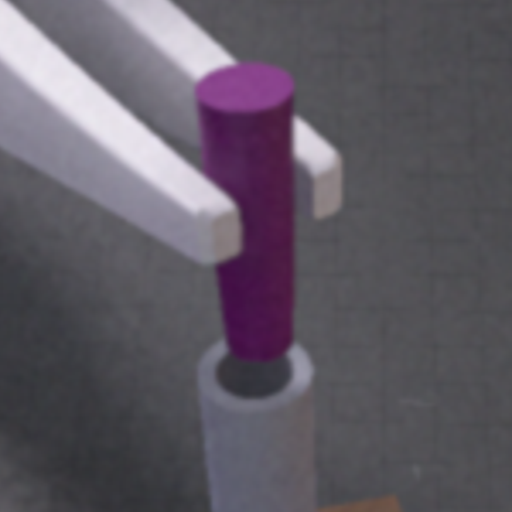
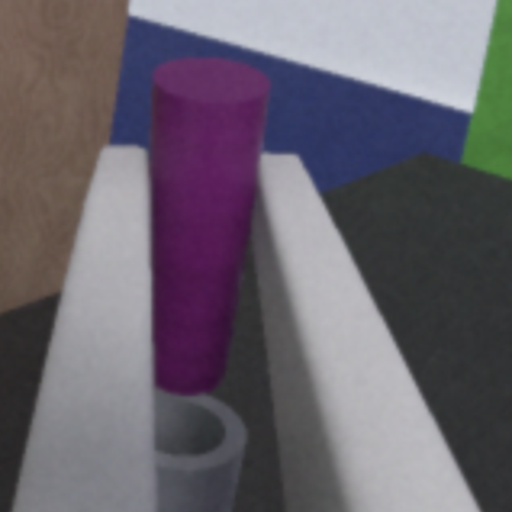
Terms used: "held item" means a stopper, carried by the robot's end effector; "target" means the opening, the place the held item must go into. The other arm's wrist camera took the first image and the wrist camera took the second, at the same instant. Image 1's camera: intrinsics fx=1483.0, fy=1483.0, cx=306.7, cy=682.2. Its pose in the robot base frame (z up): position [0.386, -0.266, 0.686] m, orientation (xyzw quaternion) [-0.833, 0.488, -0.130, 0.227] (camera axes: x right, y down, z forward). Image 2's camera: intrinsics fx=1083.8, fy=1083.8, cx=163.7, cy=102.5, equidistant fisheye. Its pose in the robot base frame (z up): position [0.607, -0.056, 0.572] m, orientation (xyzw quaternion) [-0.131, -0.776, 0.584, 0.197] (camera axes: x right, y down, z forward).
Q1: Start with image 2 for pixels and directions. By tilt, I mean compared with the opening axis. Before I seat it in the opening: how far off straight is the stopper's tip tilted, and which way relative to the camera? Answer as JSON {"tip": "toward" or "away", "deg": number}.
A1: {"tip": "away", "deg": 5}

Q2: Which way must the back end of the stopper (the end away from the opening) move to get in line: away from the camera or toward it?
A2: Away from the camera
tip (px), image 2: x=185, y=370

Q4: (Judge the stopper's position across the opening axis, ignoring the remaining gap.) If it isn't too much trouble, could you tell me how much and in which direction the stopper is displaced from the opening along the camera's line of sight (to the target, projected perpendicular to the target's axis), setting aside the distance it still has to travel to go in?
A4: 2.3 mm away from the camera

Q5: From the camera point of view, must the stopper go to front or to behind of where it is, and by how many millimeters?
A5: To front, 2.3 mm
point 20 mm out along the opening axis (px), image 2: x=196, y=308

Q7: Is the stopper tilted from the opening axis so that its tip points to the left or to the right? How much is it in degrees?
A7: 3° right

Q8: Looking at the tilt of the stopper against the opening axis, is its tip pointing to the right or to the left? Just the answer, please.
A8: right
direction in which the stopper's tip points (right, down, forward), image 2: [-0.06, 0.91, 0.40]
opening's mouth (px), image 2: x=177, y=427
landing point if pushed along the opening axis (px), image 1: x=262, y=378
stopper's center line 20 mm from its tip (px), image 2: x=196, y=251
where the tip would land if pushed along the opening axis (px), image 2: x=177, y=417
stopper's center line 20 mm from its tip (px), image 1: x=253, y=236
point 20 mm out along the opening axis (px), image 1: x=248, y=279
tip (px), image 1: x=259, y=341
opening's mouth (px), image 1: x=254, y=371
